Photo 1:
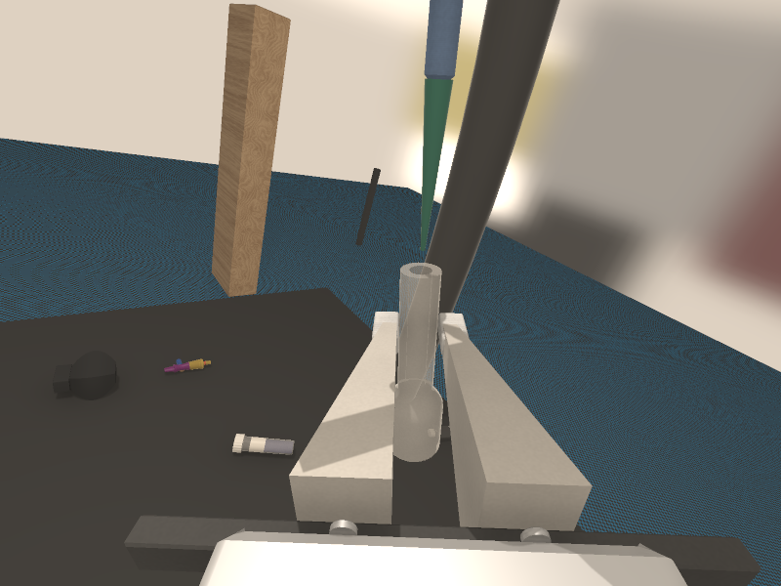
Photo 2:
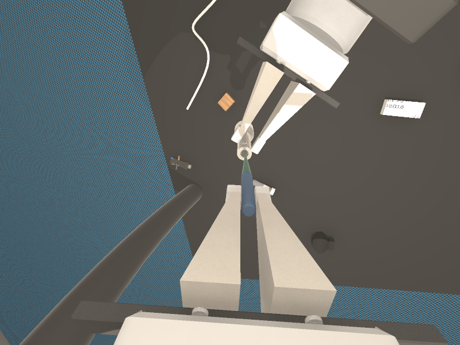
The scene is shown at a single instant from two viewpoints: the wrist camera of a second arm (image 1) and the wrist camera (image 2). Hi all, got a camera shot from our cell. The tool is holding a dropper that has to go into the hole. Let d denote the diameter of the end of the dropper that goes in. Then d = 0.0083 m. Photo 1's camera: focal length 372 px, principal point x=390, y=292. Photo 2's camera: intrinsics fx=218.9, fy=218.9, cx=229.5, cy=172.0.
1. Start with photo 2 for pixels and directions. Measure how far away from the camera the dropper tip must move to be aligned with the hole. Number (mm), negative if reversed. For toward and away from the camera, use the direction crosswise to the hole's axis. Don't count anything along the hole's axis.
1.9
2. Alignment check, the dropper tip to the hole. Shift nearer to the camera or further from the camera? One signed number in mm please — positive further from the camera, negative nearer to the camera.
1.9
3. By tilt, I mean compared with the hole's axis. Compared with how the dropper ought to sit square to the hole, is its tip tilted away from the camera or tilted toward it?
Away from the camera
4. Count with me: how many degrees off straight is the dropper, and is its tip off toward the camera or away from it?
5 degrees, away from the camera.
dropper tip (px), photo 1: x=422, y=249
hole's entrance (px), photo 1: x=420, y=270
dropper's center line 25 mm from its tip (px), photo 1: x=429, y=179
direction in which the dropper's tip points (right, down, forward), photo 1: [-0.04, 0.86, 0.51]
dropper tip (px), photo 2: x=245, y=155
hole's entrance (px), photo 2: x=244, y=153
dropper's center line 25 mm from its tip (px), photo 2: x=245, y=164
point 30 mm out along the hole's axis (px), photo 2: x=244, y=166
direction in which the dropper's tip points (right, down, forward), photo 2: [0.05, -0.39, 0.92]
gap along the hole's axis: 8.7 mm
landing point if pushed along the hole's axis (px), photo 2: x=245, y=151
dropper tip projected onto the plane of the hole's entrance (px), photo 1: x=421, y=272
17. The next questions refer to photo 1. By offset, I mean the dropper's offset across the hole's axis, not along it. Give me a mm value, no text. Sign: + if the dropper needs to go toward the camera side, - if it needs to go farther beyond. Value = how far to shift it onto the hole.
-2.1
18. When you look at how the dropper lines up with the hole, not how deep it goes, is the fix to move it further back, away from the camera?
Yes
